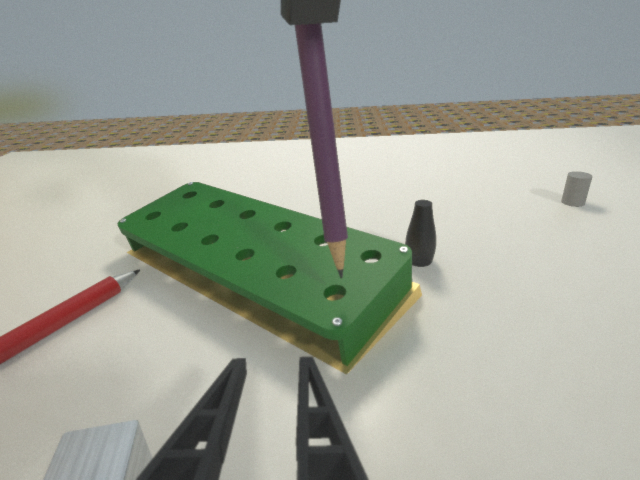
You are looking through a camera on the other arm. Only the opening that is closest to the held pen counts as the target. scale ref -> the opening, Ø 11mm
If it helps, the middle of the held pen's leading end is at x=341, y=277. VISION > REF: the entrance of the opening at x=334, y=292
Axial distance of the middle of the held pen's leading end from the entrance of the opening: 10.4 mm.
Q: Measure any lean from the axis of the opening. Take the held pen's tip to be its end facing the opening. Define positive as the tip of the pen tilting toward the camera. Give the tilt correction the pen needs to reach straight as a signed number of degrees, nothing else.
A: -19

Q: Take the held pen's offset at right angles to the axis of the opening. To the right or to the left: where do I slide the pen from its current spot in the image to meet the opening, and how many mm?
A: To the left, 4.1 mm

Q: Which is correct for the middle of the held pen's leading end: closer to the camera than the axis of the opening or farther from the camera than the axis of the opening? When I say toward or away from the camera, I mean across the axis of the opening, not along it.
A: Closer

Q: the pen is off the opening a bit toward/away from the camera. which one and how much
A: toward, 2.6 mm

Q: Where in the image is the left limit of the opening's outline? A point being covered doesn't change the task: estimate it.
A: x=323, y=294

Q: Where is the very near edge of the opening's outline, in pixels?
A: x=335, y=300

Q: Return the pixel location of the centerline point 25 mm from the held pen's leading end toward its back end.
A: x=334, y=224

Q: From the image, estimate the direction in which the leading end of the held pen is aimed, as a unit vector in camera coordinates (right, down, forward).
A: [0.14, 0.96, 0.26]

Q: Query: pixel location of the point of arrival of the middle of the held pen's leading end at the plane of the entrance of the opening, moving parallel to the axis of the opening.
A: x=343, y=294

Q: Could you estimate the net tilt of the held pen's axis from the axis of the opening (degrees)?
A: 19
